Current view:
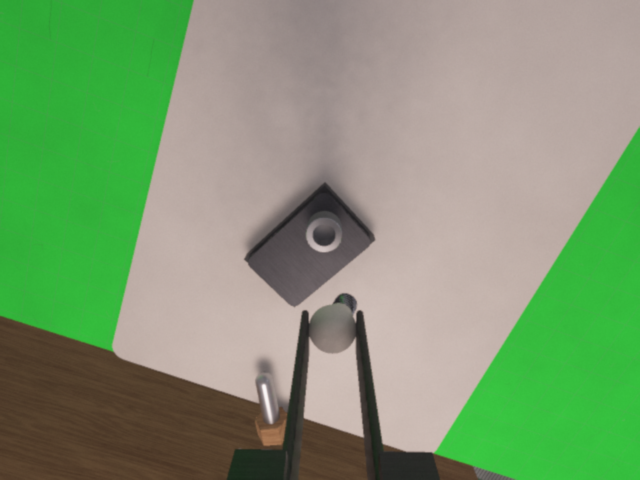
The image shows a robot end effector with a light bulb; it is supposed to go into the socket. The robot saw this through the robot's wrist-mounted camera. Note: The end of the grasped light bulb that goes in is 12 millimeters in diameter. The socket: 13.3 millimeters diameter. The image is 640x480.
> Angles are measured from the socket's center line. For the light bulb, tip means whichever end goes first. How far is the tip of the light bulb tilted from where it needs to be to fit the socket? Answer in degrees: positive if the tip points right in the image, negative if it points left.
+16°
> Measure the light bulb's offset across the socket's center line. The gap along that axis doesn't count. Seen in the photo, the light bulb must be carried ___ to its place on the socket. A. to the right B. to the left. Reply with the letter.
B
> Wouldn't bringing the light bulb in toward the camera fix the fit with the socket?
Yes
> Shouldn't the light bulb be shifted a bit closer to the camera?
Yes
